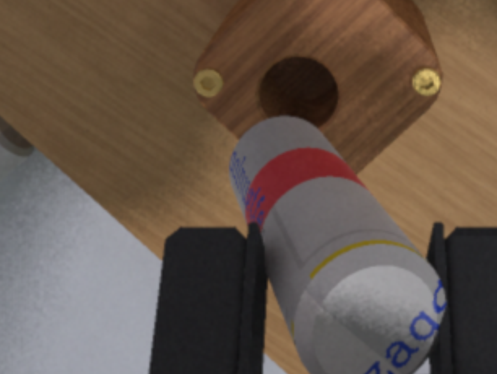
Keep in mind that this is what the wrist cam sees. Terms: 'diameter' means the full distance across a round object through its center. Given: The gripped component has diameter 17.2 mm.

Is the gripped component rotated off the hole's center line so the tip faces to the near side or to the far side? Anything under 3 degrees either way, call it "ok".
far side
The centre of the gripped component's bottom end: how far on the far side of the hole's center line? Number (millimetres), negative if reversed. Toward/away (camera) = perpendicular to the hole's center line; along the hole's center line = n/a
-3.1
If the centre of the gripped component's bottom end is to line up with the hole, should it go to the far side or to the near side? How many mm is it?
3.1 mm to the far side
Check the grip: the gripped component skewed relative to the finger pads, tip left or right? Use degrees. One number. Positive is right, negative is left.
-16
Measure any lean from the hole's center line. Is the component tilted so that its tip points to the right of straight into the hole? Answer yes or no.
no
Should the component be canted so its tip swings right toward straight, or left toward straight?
Right
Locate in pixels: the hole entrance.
(298, 95)
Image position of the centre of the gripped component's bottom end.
(279, 163)
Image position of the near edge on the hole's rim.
(306, 58)
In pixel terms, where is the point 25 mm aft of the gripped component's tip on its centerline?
(313, 221)
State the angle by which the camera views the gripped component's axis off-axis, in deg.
22
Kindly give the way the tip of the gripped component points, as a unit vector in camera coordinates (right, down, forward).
[-0.27, -0.14, 0.95]
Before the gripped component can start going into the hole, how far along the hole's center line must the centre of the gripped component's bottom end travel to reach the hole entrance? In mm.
46.4 mm
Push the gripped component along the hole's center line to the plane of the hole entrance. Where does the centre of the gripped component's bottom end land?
(297, 81)
